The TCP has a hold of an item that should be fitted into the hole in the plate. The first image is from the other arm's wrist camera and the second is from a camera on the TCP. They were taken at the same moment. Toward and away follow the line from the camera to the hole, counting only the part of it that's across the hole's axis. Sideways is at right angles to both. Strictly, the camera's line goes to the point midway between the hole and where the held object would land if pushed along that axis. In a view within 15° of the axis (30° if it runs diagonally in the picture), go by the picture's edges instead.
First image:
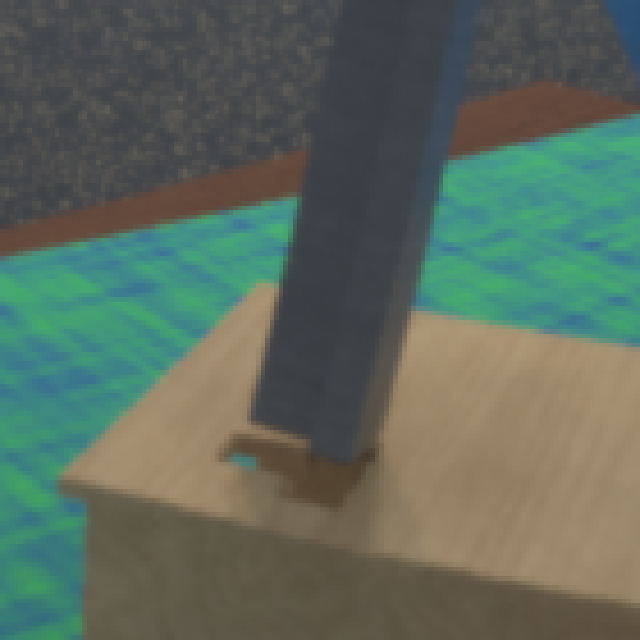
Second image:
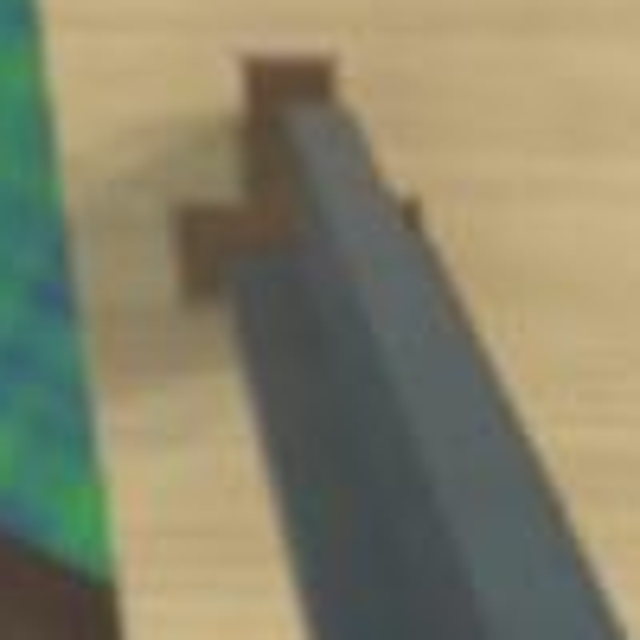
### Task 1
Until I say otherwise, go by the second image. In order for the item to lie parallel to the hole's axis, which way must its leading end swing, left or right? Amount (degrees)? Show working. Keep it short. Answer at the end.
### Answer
Leading end at (324, 213)
50 mm back along its center line: (435, 499)
If it were straight, that would be at (239, 444)
The difference has a component of 203.1 px right
At about 16.75 px/mm, that's 203.1 / 16.75 = 12.1 mm
Its back end leans asin(12.1 / 50) = 14° that way, so its leading end points left
Final answer: right, 14 degrees
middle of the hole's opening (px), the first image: (291, 460)
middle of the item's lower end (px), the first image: (307, 437)
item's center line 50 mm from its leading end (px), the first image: (387, 96)
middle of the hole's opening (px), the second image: (292, 189)
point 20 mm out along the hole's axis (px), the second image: (260, 262)
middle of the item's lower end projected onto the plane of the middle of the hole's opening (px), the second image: (327, 204)
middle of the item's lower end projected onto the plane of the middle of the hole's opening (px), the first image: (306, 453)

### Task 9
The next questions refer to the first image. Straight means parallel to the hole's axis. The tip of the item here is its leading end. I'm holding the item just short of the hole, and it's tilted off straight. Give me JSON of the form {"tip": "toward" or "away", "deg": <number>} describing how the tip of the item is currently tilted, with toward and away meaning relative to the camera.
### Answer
{"tip": "toward", "deg": 11}

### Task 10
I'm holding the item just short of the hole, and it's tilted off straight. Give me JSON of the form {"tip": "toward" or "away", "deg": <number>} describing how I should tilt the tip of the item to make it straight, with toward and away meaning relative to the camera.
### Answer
{"tip": "away", "deg": 11}
